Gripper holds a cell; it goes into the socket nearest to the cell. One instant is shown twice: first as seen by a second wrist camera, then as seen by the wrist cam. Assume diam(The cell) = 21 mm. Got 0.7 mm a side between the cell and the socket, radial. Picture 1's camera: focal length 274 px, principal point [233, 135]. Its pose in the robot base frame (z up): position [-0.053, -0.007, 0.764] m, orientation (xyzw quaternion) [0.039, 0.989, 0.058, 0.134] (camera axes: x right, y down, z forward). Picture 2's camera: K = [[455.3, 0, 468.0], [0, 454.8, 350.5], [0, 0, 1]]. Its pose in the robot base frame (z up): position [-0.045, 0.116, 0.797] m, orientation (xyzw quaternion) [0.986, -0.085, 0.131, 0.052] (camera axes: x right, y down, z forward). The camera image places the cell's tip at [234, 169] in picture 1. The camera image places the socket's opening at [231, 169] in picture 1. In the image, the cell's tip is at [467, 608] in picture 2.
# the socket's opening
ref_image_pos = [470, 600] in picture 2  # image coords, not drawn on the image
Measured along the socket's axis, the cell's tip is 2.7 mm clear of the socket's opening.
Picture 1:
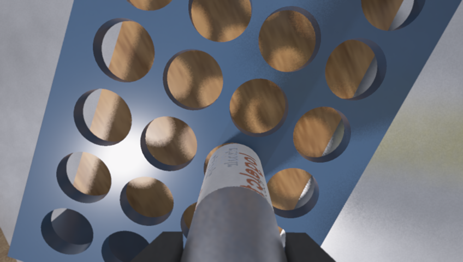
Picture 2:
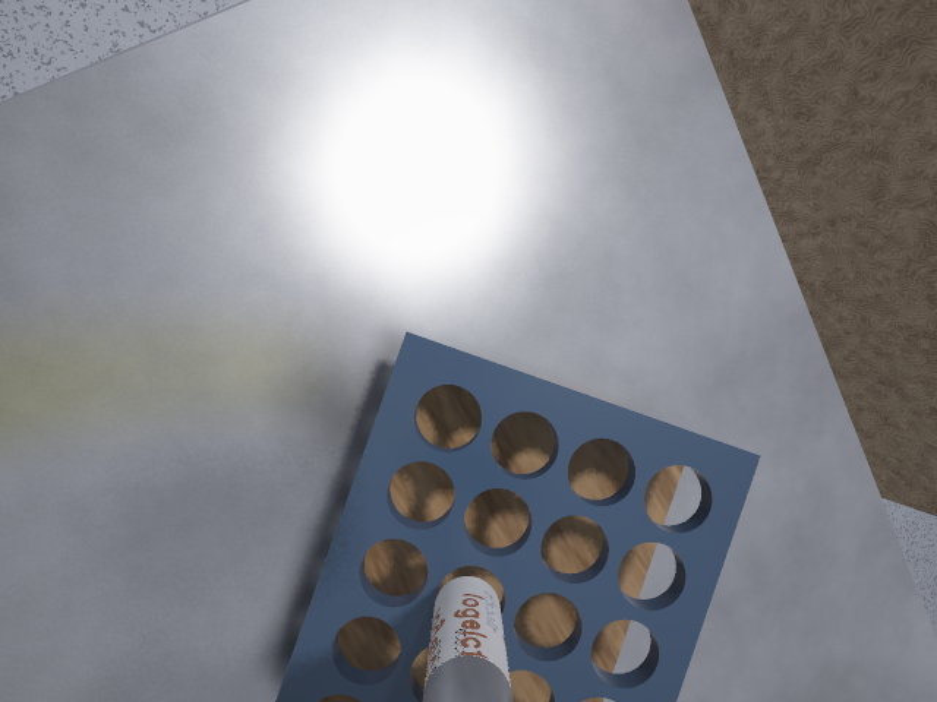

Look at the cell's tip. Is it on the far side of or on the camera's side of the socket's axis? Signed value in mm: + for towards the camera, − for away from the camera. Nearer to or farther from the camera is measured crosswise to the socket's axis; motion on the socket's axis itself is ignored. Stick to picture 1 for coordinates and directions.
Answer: 1

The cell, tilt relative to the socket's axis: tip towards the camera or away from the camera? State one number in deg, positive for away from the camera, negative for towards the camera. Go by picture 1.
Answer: 0

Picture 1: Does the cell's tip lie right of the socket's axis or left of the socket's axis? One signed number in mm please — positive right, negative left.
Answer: 1

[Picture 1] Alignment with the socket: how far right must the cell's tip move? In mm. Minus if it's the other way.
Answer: -1
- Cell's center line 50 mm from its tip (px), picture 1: [234, 253]
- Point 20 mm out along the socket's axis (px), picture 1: [230, 191]
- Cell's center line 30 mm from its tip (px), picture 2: [467, 673]
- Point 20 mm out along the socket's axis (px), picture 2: [471, 637]
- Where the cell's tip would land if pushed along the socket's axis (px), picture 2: [467, 603]
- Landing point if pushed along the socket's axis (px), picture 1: [234, 166]

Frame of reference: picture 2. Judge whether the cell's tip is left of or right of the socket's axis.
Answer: Left

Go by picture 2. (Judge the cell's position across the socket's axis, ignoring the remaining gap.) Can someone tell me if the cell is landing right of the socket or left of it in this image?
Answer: It's landing left of it.

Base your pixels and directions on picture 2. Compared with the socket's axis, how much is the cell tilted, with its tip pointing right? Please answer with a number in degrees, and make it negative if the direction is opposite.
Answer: 0
